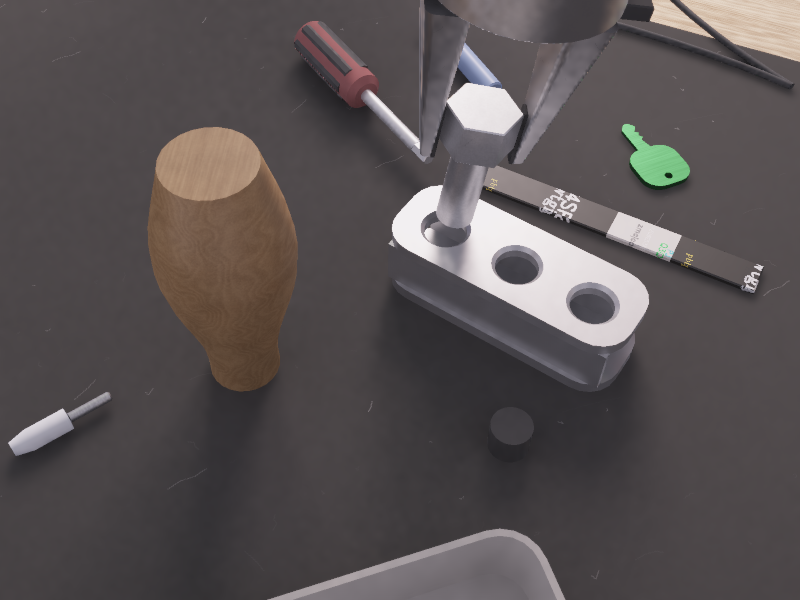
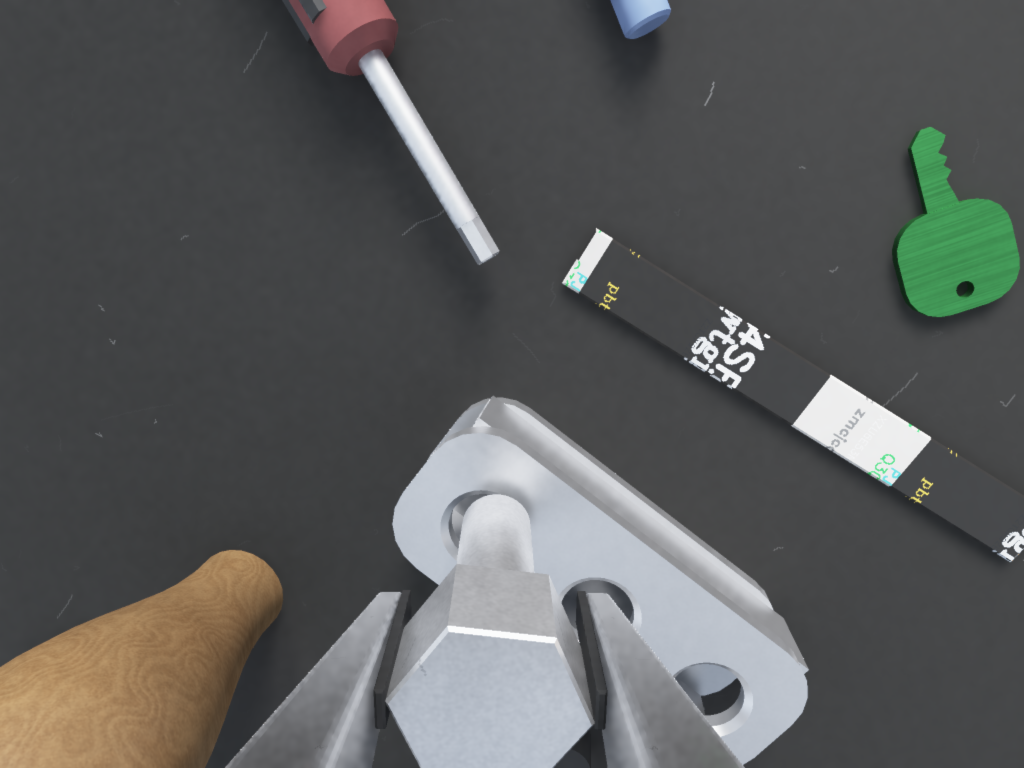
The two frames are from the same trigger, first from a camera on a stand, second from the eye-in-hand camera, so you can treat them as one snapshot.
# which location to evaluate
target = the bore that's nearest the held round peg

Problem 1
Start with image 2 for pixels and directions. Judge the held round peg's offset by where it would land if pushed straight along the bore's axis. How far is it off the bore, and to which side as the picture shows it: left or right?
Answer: 2.1 mm to the right

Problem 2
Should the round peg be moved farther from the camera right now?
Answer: Yes

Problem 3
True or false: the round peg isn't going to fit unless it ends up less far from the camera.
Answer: False

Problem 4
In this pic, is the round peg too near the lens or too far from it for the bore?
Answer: Too near

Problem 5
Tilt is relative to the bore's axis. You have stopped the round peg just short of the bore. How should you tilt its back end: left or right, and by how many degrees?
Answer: Left, 7°

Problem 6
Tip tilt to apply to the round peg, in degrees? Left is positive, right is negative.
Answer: -7°
